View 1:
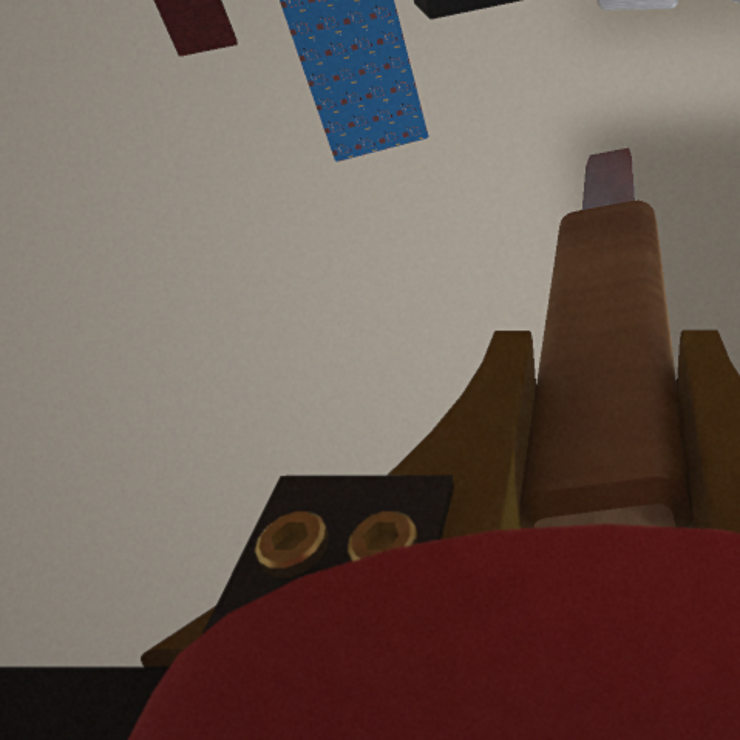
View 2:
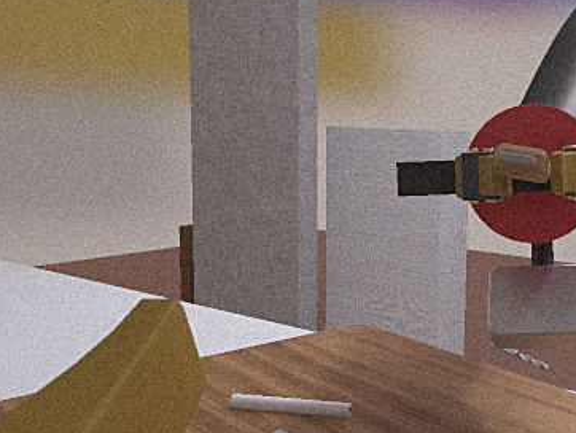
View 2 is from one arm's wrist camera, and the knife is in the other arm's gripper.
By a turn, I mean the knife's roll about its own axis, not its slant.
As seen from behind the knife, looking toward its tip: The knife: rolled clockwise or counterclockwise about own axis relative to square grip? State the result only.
Counterclockwise

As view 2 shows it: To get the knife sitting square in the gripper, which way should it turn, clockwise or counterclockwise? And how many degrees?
Counterclockwise, 12°

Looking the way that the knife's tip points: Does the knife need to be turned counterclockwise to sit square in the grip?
No
